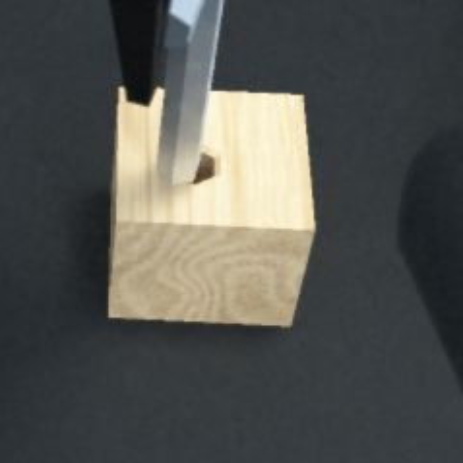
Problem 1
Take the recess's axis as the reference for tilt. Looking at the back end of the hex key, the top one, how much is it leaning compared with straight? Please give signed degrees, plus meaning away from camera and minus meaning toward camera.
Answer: -7°
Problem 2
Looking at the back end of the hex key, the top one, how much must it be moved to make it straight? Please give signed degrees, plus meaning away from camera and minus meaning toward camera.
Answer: +7°
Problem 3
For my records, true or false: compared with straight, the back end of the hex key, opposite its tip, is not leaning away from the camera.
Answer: True
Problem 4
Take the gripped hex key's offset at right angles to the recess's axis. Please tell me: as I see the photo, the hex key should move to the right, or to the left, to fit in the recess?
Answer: To the right
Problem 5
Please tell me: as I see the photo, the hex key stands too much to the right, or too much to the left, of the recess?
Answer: Too much to the left
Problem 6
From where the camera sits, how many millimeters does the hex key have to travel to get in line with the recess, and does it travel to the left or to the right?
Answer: 3.5 mm, to the right
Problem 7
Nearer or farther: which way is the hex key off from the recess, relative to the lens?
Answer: Nearer
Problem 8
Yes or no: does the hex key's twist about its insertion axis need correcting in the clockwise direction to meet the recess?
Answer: No
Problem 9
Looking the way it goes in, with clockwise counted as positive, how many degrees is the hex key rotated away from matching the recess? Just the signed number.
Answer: +16
